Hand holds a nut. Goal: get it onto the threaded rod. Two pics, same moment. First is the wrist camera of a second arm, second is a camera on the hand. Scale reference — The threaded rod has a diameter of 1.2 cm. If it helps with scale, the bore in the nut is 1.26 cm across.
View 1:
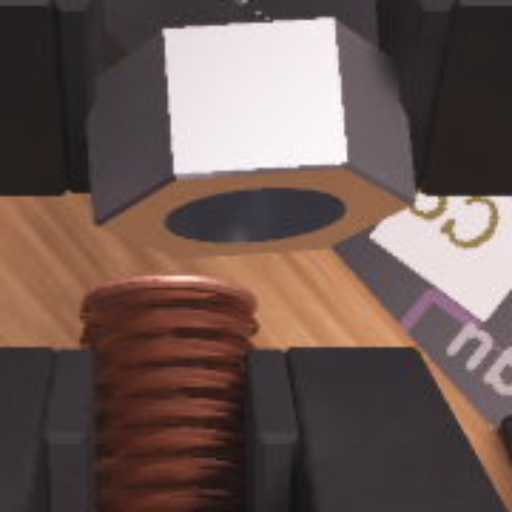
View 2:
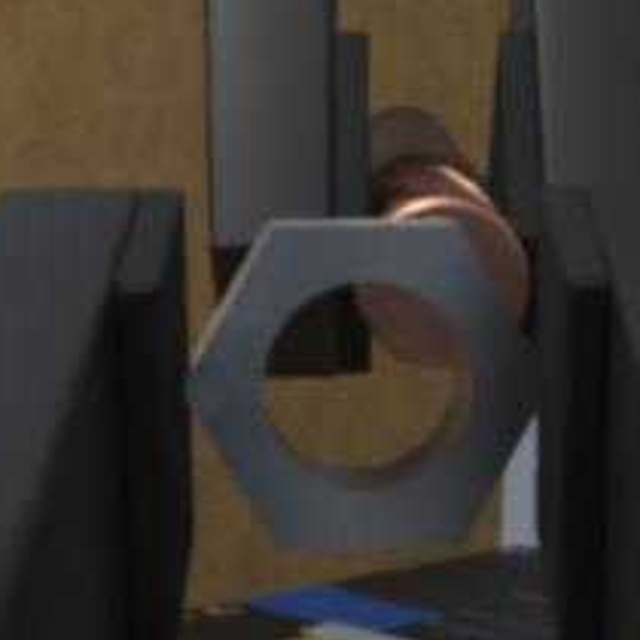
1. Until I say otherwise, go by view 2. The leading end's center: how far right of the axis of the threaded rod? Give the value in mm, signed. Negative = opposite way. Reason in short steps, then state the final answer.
Leading end at [356, 370], threaded rod at [443, 284]
Gap along the axis ≈ 7.4 mm
Pushed straight on, it lands at [356, 353]
Its miss has a component of 86.7 px left
Scale that way ≈ 14.9 px/mm
Offset = 86.7 / 14.9 = 5.8 mm
=> -5.8

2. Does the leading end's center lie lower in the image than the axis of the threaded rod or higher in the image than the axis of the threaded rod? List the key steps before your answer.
Leading end at [356, 370], threaded rod at [443, 284]
Gap along the axis ≈ 7.4 mm
Pushed straight on, it lands at [356, 353]
Its miss has a component of 68.5 px down in the image
Scale that way ≈ 14.83 px/mm
Offset = 68.5 / 14.83 = 4.6 mm
=> lower

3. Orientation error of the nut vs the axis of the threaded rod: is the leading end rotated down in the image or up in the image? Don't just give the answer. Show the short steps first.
Leading end at [356, 370]
10 mm back along its center line: [367, 386]
If it were straight, that would be at [356, 395]
The difference has a component of 9.2 px up in the image
At about 16.7 px/mm, that's 9.2 / 16.7 = 0.6 mm
Its tail end leans asin(0.6 / 10) = 3° that way, so its leading end points down in the image
=> down

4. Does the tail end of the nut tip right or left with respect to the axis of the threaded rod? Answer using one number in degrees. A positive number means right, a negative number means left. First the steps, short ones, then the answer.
Leading end at [356, 370]
10 mm back along its center line: [367, 386]
If it were straight, that would be at [356, 395]
The difference has a component of 11.5 px right
At about 16.8 px/mm, that's 11.5 / 16.8 = 0.7 mm
Its tail end leans asin(0.7 / 10) = 4° that way, so its leading end points left
=> +4

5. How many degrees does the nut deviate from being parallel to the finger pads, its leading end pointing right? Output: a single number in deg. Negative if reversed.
-4
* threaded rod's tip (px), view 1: [169, 298]
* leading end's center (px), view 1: [255, 216]
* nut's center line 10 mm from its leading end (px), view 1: [243, 79]
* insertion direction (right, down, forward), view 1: [0.00, 0.96, -0.29]
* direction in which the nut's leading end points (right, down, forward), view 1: [0.07, 0.97, -0.24]
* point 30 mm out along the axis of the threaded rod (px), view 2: [463, 348]
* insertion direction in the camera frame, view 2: [-0.02, -0.04, 1.00]
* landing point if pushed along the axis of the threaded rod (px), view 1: [256, 319]

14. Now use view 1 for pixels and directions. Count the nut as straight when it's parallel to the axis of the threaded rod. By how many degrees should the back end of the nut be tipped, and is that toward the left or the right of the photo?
4°, toward the right.

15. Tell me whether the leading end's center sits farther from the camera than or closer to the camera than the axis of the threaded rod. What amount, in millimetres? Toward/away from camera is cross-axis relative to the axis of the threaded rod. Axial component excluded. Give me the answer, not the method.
4.7 mm farther

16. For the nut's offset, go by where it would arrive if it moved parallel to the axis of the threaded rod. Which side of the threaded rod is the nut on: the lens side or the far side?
the far side

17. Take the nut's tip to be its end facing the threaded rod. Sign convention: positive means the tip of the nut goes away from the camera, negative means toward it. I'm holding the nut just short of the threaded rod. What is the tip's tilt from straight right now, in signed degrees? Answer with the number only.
3

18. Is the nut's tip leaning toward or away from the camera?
It's leaning away from the camera.
